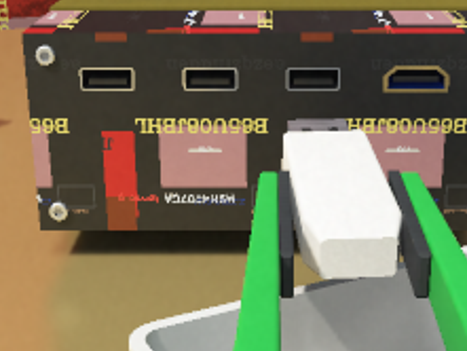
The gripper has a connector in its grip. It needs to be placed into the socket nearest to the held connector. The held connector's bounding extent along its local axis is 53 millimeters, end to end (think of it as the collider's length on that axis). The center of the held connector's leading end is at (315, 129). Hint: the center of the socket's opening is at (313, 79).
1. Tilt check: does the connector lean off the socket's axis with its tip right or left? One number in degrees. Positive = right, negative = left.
-5
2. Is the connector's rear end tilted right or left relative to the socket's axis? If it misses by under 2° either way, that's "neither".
right
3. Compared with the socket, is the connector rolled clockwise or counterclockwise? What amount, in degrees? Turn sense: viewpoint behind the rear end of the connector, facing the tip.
0°
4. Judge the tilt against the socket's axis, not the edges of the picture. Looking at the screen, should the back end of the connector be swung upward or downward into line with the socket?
upward
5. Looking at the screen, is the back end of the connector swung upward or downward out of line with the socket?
downward
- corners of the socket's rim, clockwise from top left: (288, 69), (338, 69), (338, 88), (288, 88)
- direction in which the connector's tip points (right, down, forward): [-0.08, -0.44, 0.89]
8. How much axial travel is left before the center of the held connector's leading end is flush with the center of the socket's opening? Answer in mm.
Hard to tell from nearly end-on: roughly 39 to 63 mm. A look from the side would settle it.
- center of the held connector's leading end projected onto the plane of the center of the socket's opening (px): (308, 79)
